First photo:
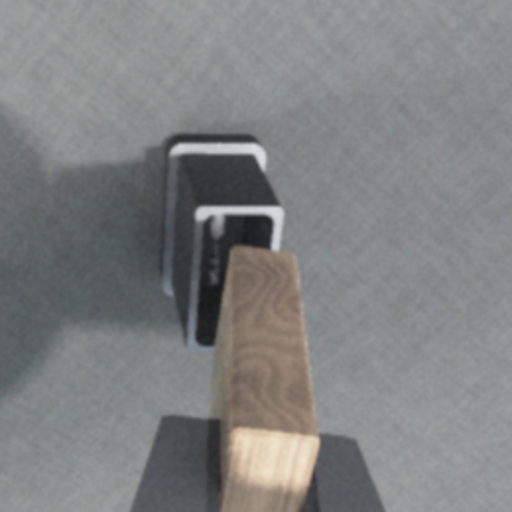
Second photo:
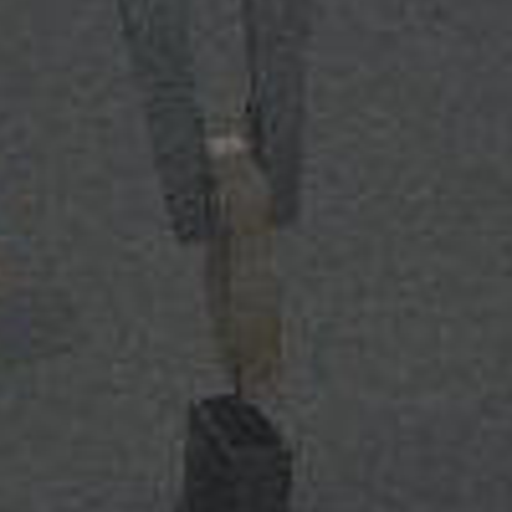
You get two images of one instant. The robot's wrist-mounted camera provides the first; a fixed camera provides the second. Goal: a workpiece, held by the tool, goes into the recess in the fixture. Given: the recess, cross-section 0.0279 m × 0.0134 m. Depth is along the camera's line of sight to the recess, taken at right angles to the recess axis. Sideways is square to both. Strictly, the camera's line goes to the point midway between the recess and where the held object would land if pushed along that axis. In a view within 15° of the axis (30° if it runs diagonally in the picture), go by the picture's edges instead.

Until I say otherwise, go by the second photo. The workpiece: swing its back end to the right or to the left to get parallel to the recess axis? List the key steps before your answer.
Tip at (249,374)
50 mm back along its center line: (231,185)
If it were straight, that would be at (262,180)
The difference has a component of 30.6 px to the left
At about 4.25 px/mm, that's 30.6 / 4.25 = 7.2 mm
Its back end leans asin(7.2 / 50) = 8° that way, so its tip points to the right
=> Right

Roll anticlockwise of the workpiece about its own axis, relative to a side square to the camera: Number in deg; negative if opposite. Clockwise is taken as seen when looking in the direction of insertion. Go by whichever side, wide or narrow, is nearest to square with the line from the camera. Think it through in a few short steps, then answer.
Across its tip, its midline runs from (228,378) to (269,370)
Square to the camera, that would run from (227,375) to (270,372)
So it's rolled about 14° anticlockwise
=> 14

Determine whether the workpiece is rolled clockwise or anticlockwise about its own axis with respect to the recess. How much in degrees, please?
Clockwise, 4 degrees

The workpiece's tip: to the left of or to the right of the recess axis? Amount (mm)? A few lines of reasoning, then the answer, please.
Tip at (249,374), recess at (240,421)
Gap along the axis ≈ 12.4 mm
Pushed straight in, it lands at (246,421)
Its miss has a component of 5.4 px to the right
Scale that way ≈ 4.16 px/mm
Offset = 5.4 / 4.16 = 1.3 mm
=> Right, 1.3 mm

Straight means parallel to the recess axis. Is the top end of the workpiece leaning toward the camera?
Yes
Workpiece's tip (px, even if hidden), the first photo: (252,313)
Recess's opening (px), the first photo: (233,283)
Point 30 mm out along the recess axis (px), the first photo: (261,363)
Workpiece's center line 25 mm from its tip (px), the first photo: (254,386)
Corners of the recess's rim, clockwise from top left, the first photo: (204,214), (275,214), (259,345), (194,346)
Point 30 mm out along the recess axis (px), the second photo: (248,307)
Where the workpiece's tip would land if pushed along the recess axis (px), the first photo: (240,282)
